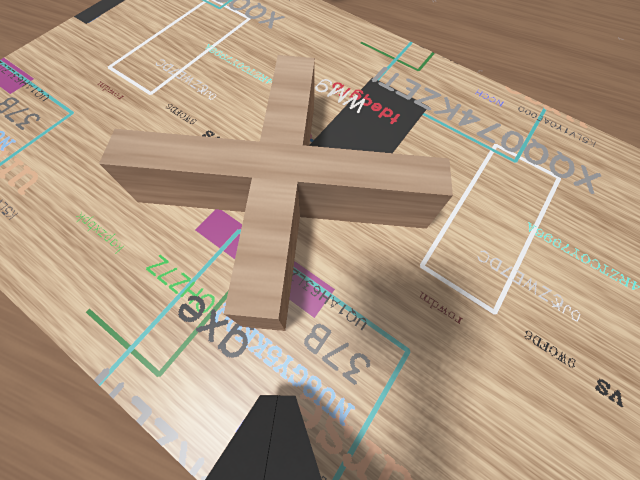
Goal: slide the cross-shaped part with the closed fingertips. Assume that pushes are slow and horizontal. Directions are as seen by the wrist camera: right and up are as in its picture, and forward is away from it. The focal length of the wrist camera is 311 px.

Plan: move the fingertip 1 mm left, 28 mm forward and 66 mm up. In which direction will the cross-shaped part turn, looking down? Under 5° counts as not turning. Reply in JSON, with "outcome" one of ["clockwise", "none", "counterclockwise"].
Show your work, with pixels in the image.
The push goes from (278, 406) to (284, 209).
In the image, it goes mostly up.
The center of mass is at (281, 182). Projected to the push's height, it's at (282, 187).
The push's line passes through the center of mass.
Pushing up, through the center of mass, slides it with almost no turn.
Answer: {"outcome": "none"}

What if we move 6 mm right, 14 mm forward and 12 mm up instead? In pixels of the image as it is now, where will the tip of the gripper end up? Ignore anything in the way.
(300, 353)

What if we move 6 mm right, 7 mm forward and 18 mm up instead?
(298, 342)
